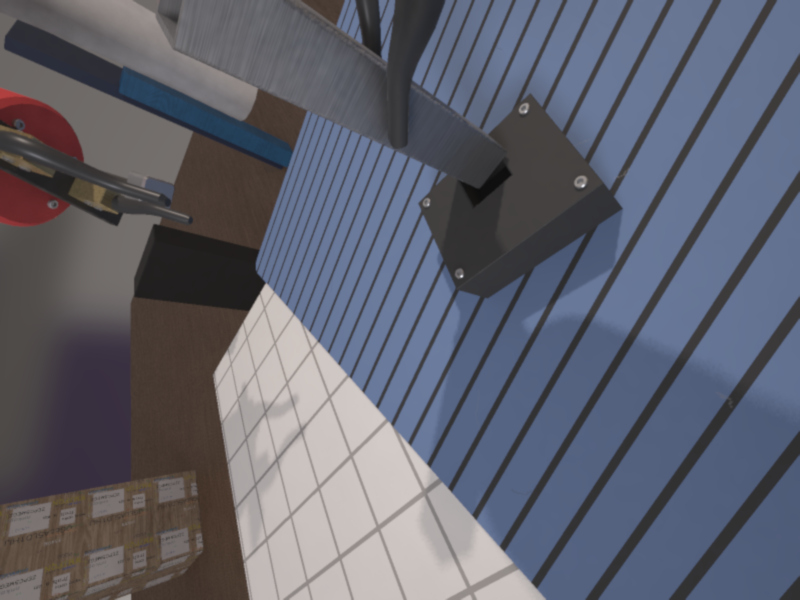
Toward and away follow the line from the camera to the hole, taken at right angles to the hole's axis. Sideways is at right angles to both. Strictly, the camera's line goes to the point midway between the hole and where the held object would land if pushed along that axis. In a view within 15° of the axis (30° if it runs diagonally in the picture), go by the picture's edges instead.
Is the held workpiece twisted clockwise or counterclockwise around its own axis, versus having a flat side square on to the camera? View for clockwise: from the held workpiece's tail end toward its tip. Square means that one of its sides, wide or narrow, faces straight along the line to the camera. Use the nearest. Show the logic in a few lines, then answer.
Across its tip, its midline runs from [466, 177] to [494, 139]
Square to the camera, that would run from [468, 179] to [491, 138]
So it's rolled about 9° clockwise
So: clockwise
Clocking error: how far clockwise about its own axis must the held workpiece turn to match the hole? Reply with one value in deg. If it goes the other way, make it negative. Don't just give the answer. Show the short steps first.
Across its tip, its midline runs from [466, 177] to [494, 139]
Matched to the hole, that would run from [463, 174] to [496, 142]
So it's rolled about 11° counterclockwise
So: 11
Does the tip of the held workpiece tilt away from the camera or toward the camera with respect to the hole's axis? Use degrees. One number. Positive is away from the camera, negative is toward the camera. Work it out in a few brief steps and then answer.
Tip at [479, 159]
50 mm back along its center line: [410, 119]
If it were straight, that would be at [407, 101]
The difference has a component of 10.8 px toward the camera
At about 1.63 px/mm, that's 10.8 / 1.63 = 6.6 mm
Its tail end leans asin(6.6 / 50) = 8° that way, so its tip points away from the camera
So: 8
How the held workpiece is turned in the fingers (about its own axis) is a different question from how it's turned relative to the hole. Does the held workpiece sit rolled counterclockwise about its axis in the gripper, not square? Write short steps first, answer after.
Across its tip, its midline runs from [466, 177] to [494, 139]
Square in the fingers, that would run from [464, 174] to [496, 142]
So it's rolled about 11° counterclockwise
So: yes
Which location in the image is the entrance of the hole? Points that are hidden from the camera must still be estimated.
[482, 175]
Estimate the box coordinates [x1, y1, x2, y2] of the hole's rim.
[456, 143, 511, 207]
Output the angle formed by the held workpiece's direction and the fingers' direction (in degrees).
50°
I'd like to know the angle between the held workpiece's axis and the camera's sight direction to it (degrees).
35°
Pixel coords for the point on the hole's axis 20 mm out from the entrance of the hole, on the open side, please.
[457, 157]
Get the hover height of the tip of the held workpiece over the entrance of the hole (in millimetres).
3.4 mm
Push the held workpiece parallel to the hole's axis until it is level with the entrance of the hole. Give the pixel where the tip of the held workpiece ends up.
[483, 162]
